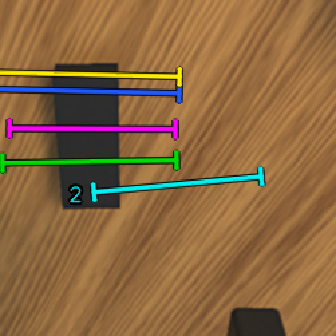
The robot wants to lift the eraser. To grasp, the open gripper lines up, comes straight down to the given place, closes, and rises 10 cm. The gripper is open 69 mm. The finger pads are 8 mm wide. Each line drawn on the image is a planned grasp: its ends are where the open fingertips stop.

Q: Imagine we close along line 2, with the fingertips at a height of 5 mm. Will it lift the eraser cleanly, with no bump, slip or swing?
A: No.
